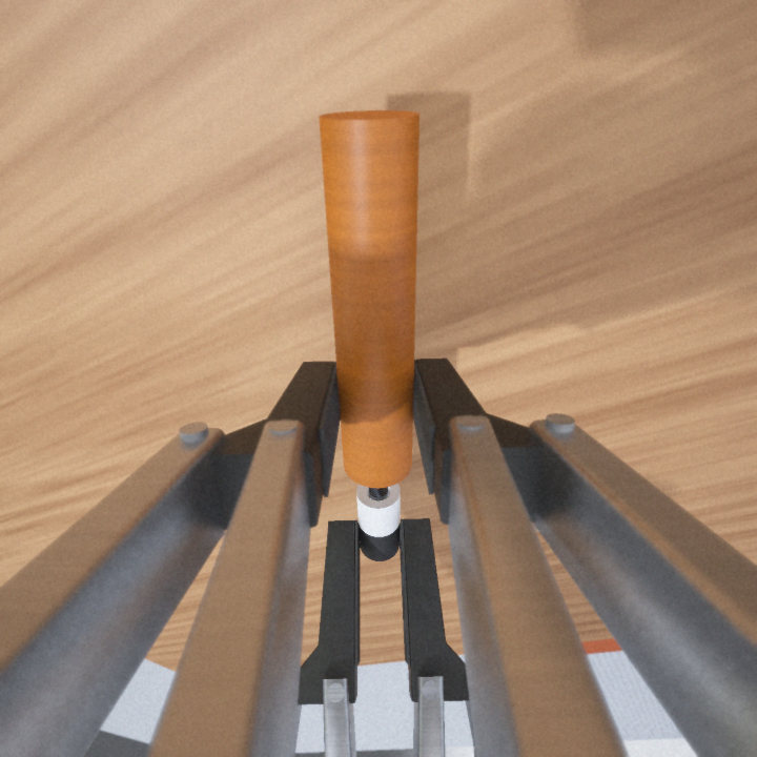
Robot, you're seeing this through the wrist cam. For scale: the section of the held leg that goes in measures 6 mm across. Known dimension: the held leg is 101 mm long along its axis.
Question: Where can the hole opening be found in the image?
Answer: (378, 490)
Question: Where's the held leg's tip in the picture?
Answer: (378, 491)
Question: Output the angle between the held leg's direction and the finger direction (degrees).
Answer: 74.9
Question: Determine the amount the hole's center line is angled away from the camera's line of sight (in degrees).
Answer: 40.8
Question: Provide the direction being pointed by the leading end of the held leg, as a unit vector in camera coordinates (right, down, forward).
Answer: [0.02, 0.82, 0.57]
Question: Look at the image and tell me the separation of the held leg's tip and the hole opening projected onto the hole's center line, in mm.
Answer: 4
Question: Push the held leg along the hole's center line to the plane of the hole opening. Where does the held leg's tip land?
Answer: (378, 500)
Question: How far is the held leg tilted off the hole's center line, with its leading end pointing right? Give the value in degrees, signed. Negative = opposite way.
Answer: 0.0
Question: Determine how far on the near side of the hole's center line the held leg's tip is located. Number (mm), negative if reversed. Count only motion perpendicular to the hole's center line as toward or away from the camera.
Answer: 4
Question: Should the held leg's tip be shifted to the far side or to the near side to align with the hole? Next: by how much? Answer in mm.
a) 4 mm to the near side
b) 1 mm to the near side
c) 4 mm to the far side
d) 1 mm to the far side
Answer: c
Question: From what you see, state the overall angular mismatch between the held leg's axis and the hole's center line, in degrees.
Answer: 0.0
